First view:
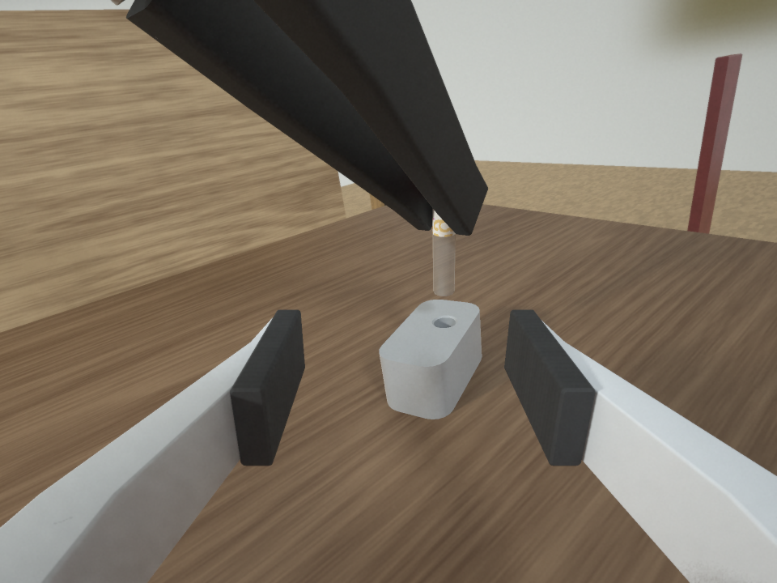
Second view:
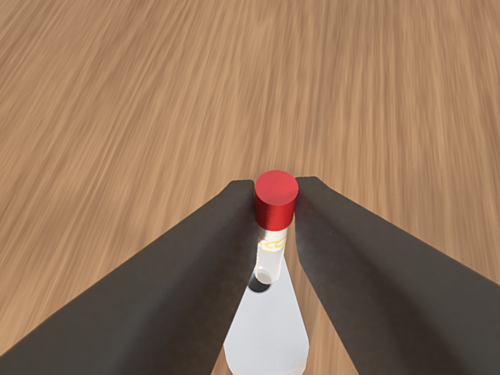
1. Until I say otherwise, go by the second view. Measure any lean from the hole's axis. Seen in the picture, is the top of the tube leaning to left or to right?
right

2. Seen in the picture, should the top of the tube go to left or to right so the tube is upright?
left

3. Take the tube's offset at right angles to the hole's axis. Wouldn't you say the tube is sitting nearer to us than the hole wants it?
Yes

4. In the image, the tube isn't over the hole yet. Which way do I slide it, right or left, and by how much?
Left, 3.8 mm

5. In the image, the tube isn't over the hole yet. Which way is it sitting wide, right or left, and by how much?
Right, 3.8 mm
